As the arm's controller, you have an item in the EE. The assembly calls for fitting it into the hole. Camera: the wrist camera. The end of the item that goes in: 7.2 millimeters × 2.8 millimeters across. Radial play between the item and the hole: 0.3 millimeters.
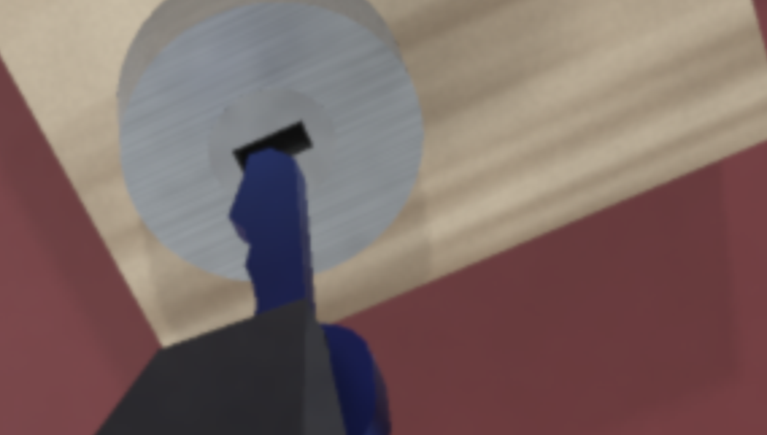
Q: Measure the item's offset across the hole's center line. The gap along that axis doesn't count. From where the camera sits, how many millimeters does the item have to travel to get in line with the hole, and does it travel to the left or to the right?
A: 1.1 mm, to the right
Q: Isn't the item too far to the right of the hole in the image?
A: No
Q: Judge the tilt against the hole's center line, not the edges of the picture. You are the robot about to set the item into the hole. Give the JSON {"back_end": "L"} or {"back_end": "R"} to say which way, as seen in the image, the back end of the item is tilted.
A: {"back_end": "L"}
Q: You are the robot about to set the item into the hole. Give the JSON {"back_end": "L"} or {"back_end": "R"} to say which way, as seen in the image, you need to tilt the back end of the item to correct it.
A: {"back_end": "R"}
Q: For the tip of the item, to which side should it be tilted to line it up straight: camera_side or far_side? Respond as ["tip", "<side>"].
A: ["tip", "far_side"]
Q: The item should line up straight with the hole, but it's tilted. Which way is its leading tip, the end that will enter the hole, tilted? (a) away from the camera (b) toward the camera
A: b
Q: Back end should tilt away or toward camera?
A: toward
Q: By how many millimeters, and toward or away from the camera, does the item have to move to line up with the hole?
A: 2.5 mm away from the camera.
